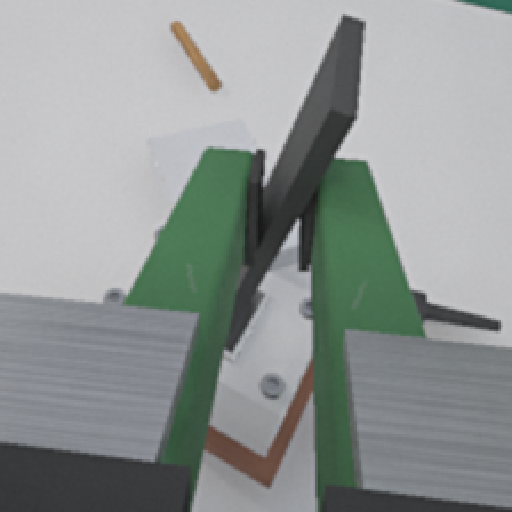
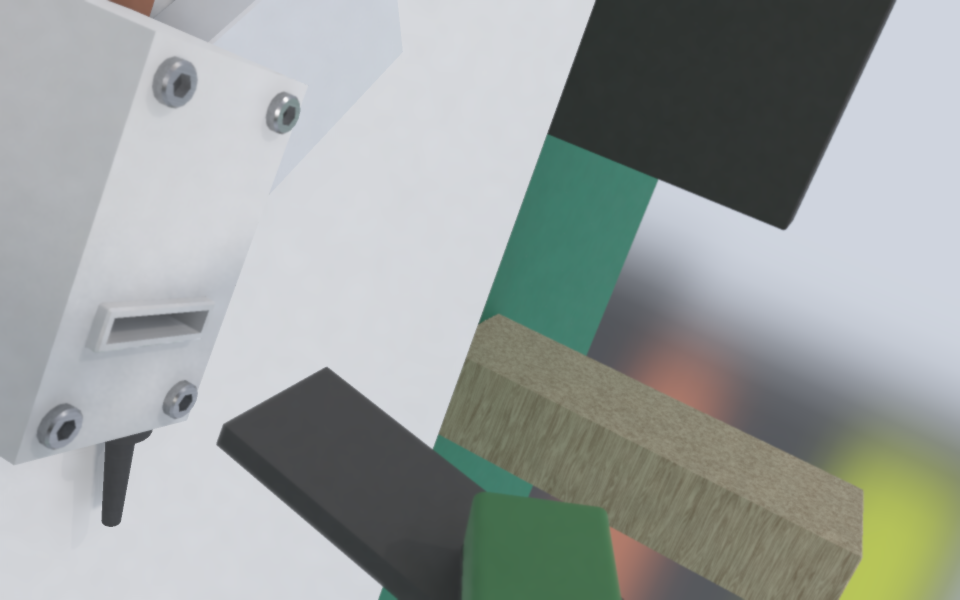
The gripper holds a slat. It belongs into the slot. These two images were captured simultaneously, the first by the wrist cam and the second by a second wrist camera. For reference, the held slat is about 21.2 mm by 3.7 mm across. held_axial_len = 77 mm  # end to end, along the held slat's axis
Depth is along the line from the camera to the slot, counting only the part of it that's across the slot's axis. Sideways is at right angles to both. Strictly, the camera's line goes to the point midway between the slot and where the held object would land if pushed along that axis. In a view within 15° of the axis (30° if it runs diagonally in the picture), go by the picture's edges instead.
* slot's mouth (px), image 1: (243, 319)
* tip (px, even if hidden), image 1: (233, 291)
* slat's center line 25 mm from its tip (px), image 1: (258, 242)
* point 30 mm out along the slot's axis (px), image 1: (252, 263)
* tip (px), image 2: (274, 402)
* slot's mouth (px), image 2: (161, 326)
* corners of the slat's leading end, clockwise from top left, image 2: (222, 423), (326, 365), (318, 384), (215, 444)
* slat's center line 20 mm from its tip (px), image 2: (384, 492)
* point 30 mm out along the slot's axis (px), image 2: (318, 414)
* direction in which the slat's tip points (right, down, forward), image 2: [-0.79, -0.56, 0.26]
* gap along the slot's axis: 26.4 mm
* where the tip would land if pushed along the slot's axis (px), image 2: (130, 321)
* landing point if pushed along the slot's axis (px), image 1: (227, 337)
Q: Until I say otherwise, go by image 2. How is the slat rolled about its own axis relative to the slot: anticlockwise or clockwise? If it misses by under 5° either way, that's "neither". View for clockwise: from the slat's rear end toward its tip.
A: anticlockwise
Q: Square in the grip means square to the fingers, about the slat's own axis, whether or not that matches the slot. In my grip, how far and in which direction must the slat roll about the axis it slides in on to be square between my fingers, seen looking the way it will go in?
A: 4° counterclockwise
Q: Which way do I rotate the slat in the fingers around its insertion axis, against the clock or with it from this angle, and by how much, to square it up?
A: Against the clock, 4°
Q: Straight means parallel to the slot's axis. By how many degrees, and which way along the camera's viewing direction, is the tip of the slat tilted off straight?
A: 4° toward the camera
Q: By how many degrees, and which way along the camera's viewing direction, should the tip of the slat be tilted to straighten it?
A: 4° away from the camera
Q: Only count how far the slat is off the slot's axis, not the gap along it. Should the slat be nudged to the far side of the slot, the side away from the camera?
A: Yes
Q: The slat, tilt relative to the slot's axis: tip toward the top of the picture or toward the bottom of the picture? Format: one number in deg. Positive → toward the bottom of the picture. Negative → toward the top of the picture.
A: -9
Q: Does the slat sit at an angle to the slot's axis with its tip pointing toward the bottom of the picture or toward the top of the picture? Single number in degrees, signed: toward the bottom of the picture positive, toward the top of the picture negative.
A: -9
